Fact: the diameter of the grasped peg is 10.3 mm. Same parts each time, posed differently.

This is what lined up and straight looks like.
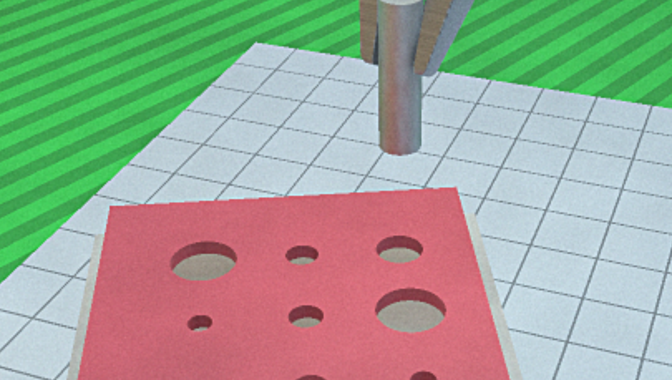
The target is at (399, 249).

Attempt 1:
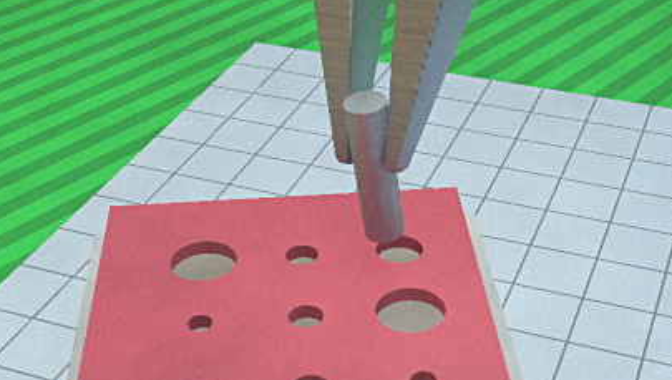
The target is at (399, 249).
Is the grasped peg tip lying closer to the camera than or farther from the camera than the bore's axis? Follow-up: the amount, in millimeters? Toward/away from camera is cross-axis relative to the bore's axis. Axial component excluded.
1.0 mm closer

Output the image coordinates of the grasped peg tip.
(384, 230)

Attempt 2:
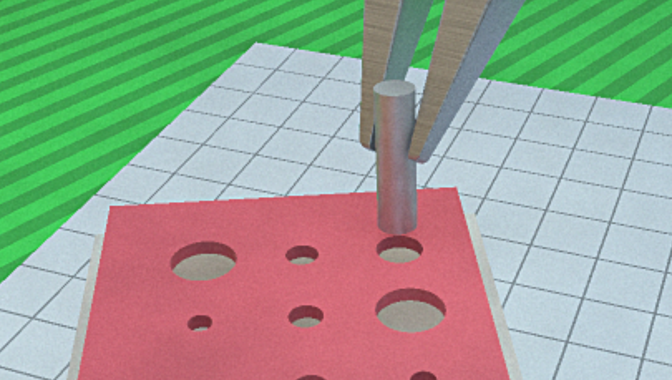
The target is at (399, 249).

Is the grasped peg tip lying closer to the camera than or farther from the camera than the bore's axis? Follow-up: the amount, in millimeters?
5.8 mm farther

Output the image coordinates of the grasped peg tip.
(397, 224)

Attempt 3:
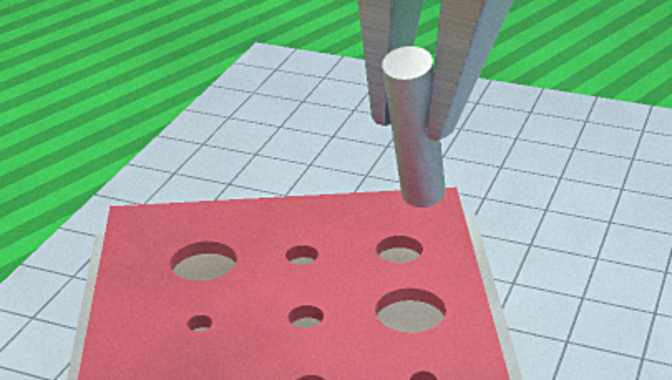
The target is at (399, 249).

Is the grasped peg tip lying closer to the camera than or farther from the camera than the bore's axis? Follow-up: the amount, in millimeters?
17.8 mm closer

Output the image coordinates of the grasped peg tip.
(423, 191)

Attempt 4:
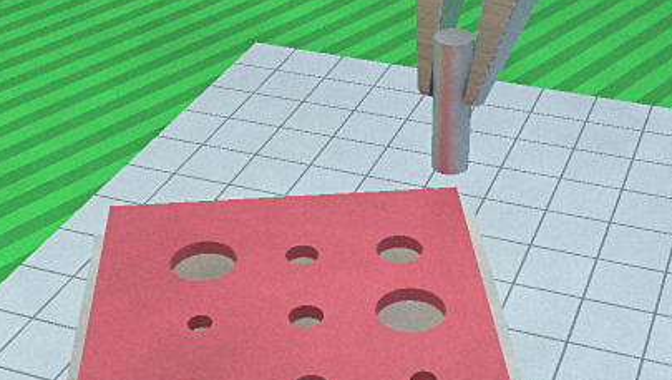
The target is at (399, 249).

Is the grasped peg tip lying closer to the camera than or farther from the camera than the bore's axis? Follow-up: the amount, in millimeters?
29.5 mm farther

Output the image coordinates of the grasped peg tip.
(449, 165)

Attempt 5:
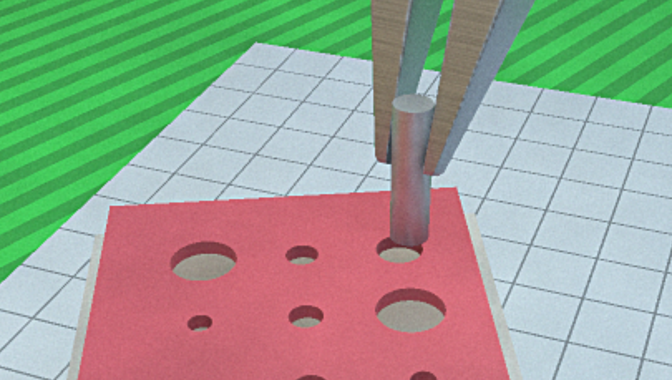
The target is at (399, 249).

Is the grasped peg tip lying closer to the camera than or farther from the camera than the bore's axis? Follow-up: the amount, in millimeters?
5.7 mm farther

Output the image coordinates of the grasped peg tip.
(409, 235)

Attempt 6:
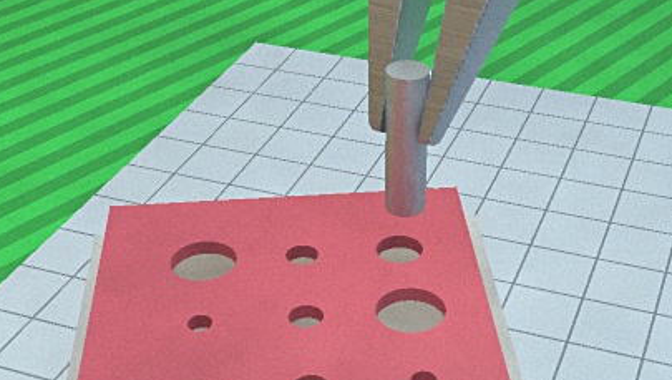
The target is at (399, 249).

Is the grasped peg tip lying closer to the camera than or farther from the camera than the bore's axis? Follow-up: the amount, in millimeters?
2.5 mm farther

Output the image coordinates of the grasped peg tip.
(405, 205)

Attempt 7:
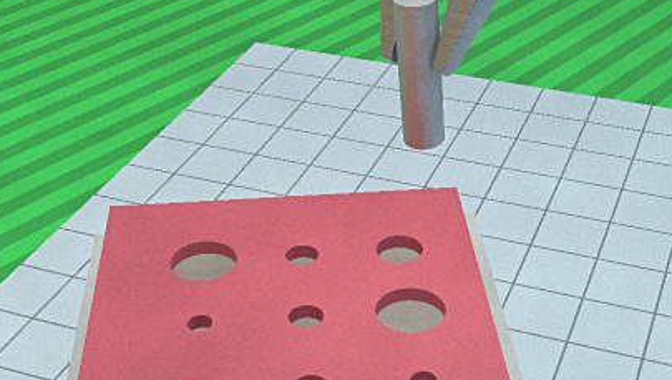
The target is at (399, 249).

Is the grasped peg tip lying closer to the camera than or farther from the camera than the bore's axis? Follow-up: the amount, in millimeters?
6.1 mm farther

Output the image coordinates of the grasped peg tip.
(423, 138)
